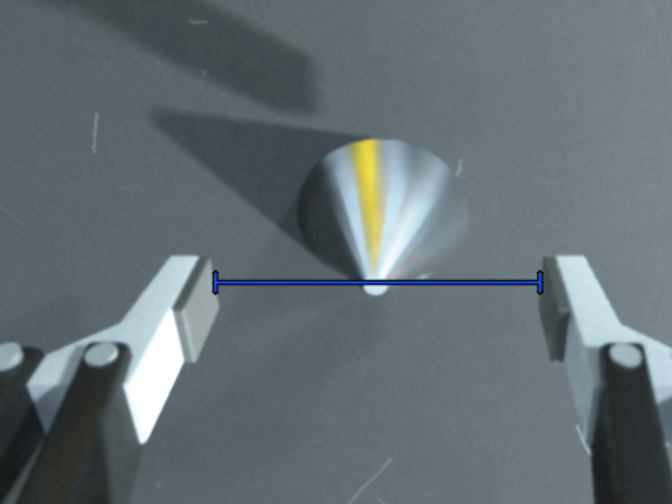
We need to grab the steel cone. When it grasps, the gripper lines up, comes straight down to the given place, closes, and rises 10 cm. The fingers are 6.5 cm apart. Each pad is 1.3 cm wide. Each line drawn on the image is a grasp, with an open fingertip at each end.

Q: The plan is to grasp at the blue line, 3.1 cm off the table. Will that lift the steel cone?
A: No
